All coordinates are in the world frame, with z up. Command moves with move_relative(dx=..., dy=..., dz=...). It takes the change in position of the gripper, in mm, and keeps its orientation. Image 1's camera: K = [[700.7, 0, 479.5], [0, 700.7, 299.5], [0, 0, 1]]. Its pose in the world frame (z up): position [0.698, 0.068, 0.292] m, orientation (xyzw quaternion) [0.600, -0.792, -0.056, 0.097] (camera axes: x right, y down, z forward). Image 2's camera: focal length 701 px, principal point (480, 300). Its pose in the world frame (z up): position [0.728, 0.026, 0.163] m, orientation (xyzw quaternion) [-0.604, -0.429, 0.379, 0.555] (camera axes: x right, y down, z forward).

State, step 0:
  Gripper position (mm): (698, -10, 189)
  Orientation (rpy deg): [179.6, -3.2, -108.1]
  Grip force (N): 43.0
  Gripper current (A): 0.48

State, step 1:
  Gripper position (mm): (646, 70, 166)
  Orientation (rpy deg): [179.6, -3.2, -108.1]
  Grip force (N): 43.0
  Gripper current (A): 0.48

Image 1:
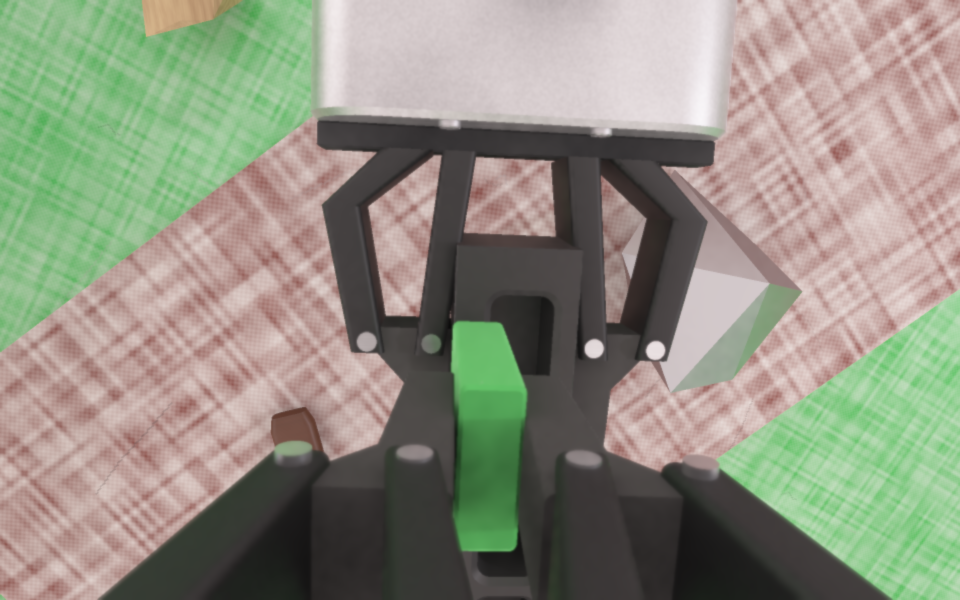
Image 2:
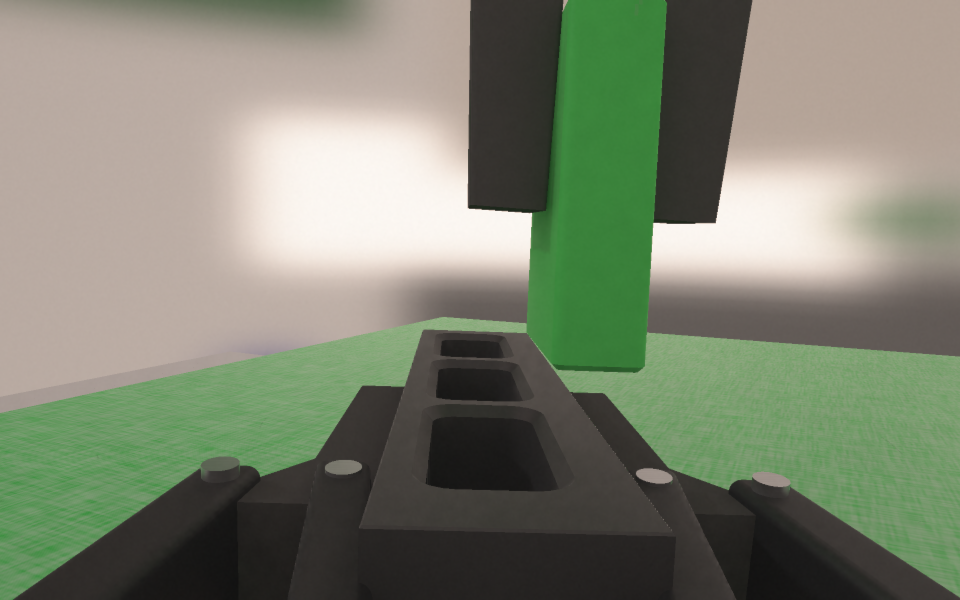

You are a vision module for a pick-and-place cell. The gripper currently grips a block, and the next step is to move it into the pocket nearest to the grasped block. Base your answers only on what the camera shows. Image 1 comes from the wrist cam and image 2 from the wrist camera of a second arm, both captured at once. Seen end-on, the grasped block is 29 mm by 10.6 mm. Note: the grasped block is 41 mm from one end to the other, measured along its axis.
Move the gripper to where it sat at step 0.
move_relative(dx=52, dy=-80, dz=23)
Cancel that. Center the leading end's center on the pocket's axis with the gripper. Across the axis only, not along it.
move_relative(dx=-3, dy=-11, dz=0)
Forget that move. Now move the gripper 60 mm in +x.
move_relative(dx=60, dy=0, dz=0)
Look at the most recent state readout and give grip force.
43.0 N
